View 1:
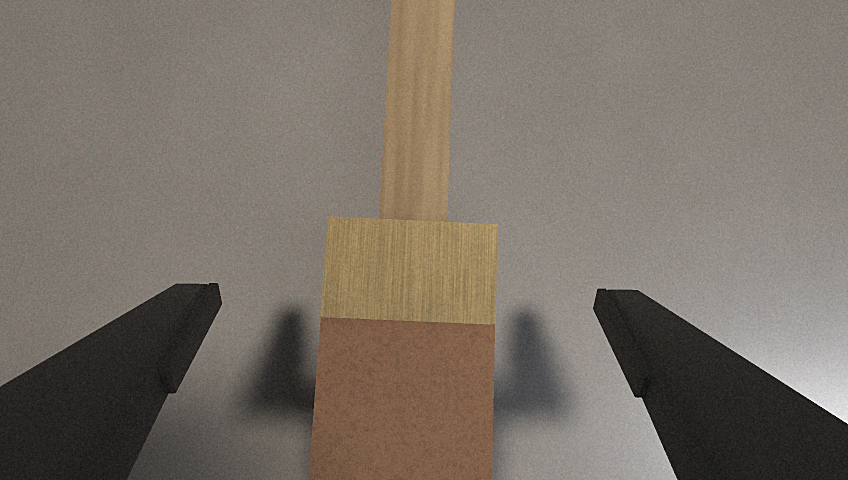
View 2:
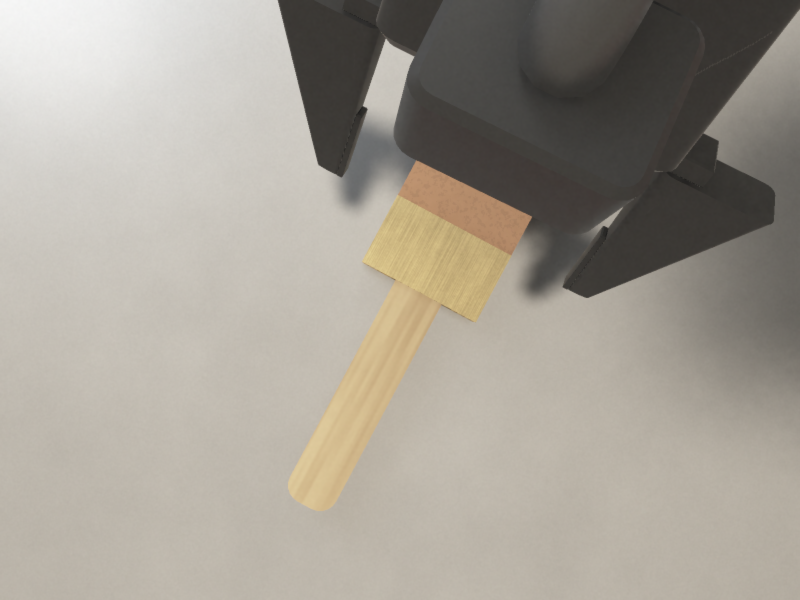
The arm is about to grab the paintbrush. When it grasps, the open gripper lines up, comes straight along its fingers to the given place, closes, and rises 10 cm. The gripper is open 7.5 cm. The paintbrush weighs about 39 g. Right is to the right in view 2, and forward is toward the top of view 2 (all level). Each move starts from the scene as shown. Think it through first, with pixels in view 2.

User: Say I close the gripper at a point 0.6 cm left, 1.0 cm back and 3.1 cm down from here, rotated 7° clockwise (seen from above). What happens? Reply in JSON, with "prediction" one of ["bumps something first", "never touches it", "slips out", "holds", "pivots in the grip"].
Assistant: Open fingertips: [340, 207] and [521, 326]
Their height above the table: 1.0 cm
Way in: clear.
The fingers overlap it by 0.6 cm from their tips.
Width at the pads: 4.4 cm
Once gripped, the pads press on it about 5° from head-on.
Weight: about 39 g
Center of mass: [427, 275]
The pads can hold that.
Answer: {"prediction": "holds"}

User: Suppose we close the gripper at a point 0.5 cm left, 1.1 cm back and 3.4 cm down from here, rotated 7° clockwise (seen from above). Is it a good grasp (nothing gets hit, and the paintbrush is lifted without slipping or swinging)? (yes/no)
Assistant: Open fingertips: [342, 210] and [521, 328]
Their height above the table: 0.8 cm
Way in: clear.
The fingers overlap it by 0.9 cm from their tips.
Width at the pads: 4.4 cm
Once gripped, the pads press on it about 5° from head-on.
Weight: about 39 g
Center of mass: [427, 275]
The pads can hold that.
Answer: yes
